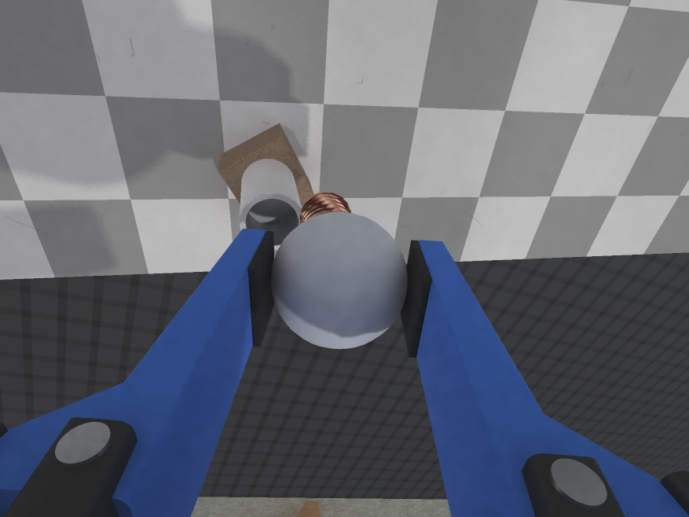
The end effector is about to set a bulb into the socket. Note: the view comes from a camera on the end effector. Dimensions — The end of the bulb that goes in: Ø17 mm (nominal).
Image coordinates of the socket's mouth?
(272, 223)
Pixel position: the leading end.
(325, 214)
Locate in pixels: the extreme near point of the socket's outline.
(265, 199)
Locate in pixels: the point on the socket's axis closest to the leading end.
(273, 234)
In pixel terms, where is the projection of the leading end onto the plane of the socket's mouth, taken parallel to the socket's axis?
(321, 204)
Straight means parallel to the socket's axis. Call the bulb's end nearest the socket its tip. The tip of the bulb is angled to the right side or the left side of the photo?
It is angled to the right side.
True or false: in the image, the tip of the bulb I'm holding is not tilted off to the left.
True
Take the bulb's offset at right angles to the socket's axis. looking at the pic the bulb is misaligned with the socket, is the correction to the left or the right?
to the left
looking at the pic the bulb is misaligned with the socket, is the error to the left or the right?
to the right
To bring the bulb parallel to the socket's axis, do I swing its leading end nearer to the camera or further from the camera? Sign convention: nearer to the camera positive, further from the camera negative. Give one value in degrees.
+1
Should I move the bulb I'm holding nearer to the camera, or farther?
I should move it farther.
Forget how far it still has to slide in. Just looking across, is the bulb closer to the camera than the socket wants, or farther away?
closer
